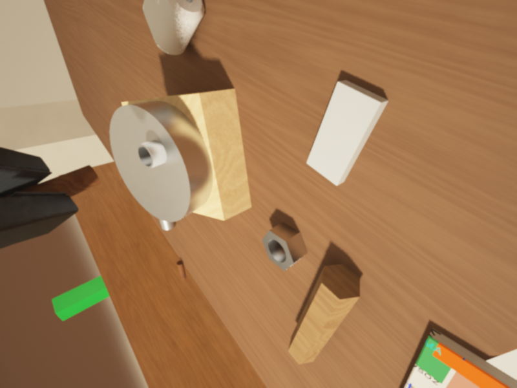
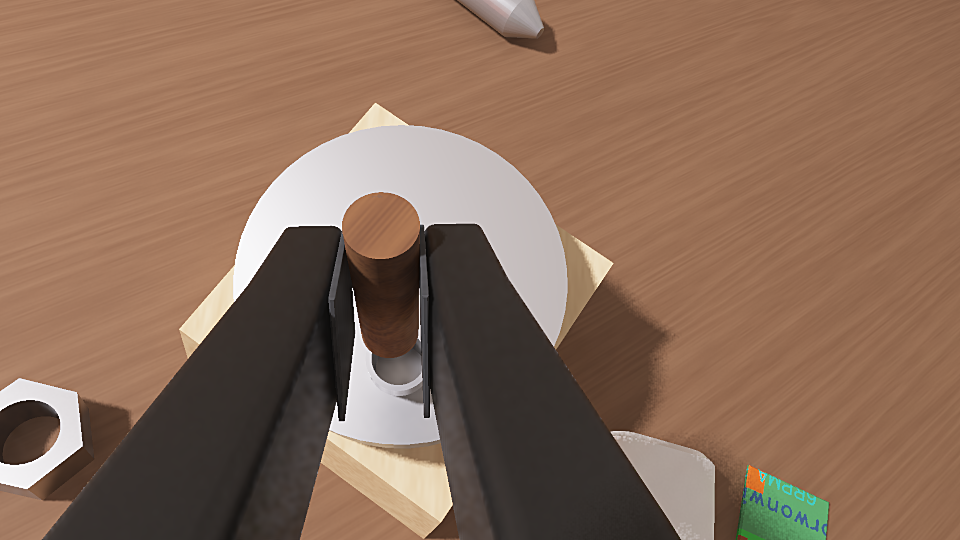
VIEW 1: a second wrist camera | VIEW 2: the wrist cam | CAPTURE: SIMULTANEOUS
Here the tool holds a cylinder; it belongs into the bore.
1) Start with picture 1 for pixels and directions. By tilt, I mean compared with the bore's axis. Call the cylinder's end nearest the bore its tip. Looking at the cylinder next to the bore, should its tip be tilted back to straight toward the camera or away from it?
Its tip should be tilted back away from the camera.
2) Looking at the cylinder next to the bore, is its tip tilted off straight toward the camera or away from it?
Its tip is tilted off toward the camera.
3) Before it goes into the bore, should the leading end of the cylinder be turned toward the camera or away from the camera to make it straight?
away
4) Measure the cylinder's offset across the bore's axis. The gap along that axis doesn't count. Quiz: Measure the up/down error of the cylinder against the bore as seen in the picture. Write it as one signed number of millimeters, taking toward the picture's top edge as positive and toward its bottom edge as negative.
-1 mm
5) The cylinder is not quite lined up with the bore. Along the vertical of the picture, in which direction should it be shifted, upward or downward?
Upward
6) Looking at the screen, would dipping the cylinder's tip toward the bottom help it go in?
Yes
